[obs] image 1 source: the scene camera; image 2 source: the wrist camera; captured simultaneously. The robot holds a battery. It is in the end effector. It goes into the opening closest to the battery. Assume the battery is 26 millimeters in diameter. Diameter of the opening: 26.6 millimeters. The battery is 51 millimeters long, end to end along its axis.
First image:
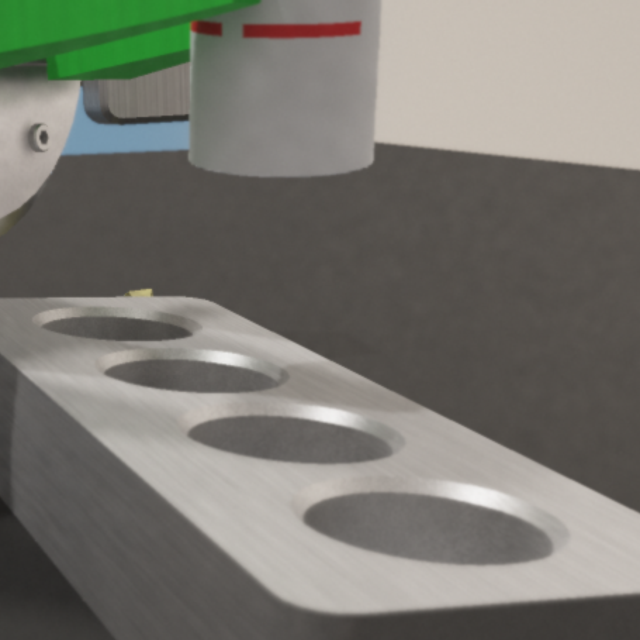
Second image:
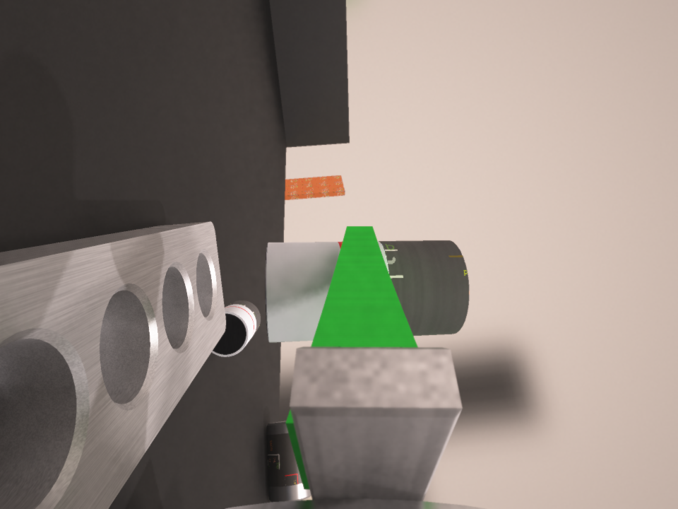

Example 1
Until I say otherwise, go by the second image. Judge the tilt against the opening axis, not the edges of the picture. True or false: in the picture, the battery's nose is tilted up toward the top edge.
True
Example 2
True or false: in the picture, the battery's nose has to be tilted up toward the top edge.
False
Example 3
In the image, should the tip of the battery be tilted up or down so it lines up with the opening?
down
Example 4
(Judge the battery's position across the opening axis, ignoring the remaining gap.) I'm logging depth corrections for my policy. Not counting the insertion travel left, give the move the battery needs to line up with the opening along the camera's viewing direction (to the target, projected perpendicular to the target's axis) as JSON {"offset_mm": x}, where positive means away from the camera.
{"offset_mm": -5.5}
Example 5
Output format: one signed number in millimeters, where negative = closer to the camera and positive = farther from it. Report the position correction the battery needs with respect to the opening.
-5.5
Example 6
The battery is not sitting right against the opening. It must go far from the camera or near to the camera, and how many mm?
Near to the camera, by 5.5 mm.
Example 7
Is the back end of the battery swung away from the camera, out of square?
Yes
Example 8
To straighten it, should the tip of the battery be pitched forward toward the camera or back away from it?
The tip should be pitched back away from the camera.
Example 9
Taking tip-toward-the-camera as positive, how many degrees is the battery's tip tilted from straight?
4 degrees
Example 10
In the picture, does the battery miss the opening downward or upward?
It misses upward in the picture.
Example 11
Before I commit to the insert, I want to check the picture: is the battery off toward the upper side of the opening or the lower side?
It's off toward the upper side in the picture.
